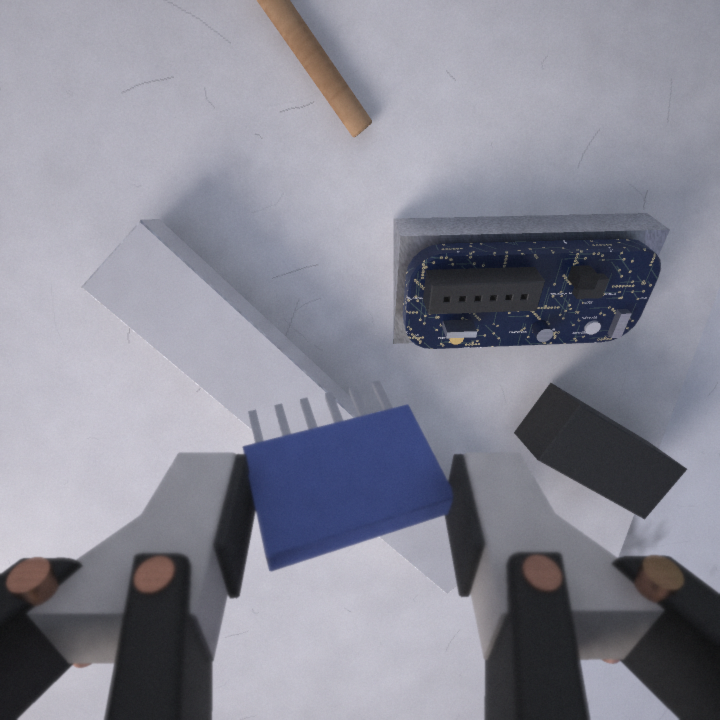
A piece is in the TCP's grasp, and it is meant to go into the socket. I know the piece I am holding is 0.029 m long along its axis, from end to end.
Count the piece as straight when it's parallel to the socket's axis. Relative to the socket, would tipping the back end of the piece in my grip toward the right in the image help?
No
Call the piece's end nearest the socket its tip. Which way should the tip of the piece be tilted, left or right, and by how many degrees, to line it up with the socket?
Right, 12 degrees
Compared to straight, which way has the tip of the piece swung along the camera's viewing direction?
Toward the camera
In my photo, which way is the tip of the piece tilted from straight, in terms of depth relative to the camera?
Toward the camera
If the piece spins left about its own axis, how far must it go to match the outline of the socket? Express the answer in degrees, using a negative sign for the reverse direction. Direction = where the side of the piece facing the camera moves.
0
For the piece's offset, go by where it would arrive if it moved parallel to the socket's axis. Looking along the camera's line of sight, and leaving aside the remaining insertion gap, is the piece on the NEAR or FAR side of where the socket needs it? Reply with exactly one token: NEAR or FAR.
NEAR
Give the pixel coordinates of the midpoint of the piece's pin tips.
x=316, y=397
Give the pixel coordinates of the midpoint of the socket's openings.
x=486, y=298
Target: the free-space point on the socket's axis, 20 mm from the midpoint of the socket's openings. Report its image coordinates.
x=505, y=335
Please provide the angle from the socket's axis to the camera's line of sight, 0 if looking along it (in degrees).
37 deg
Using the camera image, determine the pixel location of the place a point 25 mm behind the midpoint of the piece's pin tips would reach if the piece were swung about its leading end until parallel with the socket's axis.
x=316, y=506
